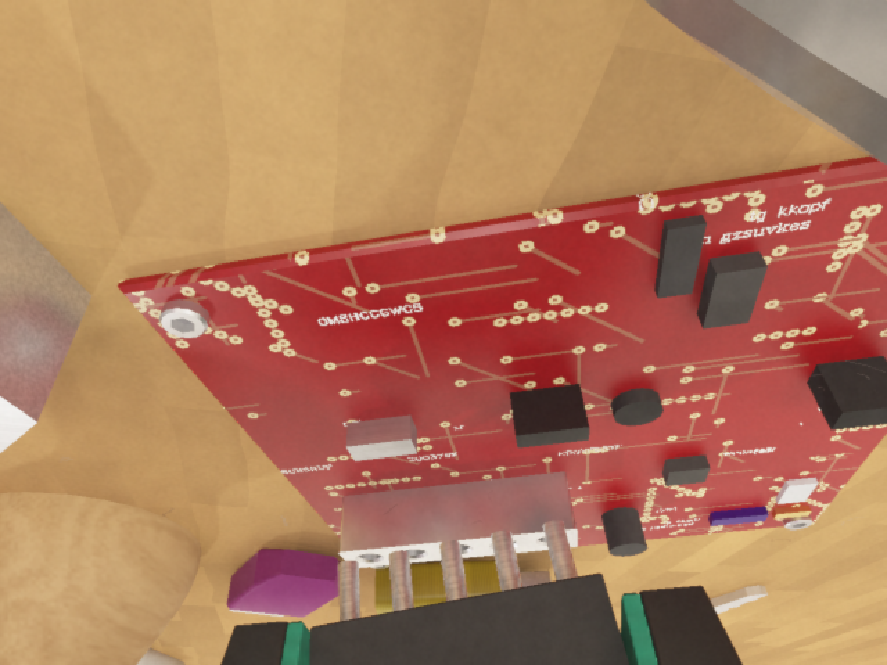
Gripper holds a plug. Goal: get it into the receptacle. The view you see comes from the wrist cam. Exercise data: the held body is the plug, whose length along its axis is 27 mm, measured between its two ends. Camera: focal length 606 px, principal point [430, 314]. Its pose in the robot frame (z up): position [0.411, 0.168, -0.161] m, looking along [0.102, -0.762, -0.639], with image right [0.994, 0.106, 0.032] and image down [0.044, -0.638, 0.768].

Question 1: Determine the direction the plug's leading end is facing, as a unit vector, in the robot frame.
[-0.09, -0.04, -1.00]

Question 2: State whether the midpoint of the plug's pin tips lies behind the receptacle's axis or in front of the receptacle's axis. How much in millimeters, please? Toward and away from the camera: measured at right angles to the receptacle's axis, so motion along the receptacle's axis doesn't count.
in front, 14.3 mm

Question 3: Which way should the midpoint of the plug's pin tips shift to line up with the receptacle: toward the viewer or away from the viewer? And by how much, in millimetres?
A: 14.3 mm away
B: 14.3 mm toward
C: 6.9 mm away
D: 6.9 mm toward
A

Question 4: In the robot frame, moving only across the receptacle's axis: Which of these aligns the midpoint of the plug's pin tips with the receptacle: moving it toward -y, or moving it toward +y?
-y

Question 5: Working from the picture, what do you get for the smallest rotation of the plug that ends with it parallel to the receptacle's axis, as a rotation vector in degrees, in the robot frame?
[2, -5, 0]

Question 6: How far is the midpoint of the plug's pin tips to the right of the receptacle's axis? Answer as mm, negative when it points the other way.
-1.4

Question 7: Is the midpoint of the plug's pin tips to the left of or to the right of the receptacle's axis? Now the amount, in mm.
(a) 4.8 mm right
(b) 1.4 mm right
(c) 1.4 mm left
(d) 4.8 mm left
c

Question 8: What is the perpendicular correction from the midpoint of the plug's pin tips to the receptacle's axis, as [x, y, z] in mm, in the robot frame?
[3.6, -13.9, 0.0]

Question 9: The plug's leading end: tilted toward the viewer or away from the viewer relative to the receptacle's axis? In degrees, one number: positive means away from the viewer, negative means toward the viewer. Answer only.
+1

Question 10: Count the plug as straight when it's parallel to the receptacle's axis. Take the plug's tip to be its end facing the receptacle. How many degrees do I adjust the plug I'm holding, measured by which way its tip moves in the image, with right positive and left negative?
5°

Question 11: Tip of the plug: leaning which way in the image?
Left
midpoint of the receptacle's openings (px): [458, 549]
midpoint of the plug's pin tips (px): [449, 544]
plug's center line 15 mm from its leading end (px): [465, 653]
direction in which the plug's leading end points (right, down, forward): [-0.12, -0.75, 0.65]
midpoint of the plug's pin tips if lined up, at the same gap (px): [459, 572]
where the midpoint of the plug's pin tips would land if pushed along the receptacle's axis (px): [448, 519]
